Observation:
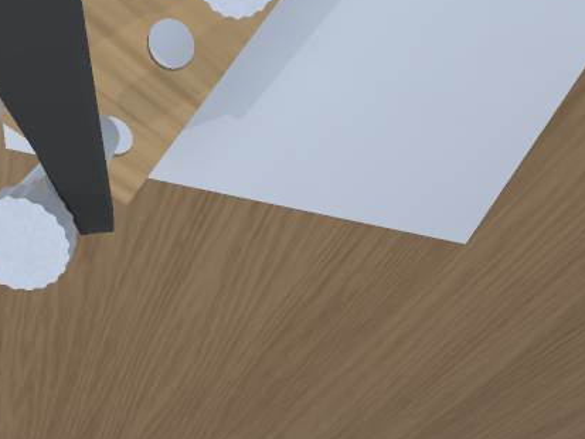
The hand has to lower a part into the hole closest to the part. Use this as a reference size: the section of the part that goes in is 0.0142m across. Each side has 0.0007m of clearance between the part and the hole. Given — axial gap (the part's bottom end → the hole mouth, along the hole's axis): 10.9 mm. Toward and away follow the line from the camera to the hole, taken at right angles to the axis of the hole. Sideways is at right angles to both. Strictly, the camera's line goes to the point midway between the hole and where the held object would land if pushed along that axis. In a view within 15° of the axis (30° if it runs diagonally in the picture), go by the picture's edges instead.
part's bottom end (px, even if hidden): (99, 135)
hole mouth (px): (112, 137)
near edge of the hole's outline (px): (121, 120)
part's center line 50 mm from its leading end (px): (73, 171)
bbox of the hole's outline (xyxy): [91, 116, 132, 156]
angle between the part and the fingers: 47°
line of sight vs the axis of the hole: 29°
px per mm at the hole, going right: 2.8
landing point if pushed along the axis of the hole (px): (106, 122)
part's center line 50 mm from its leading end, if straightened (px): (56, 214)
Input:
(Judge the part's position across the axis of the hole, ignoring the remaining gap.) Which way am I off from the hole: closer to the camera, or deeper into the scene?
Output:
Closer to the camera.
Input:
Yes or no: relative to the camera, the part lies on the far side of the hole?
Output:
No
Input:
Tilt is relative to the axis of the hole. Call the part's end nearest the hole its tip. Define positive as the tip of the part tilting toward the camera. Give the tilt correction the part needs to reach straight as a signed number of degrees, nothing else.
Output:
16
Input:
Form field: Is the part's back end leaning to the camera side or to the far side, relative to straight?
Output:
The back end leans 16° to the camera side.
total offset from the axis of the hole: 6 mm
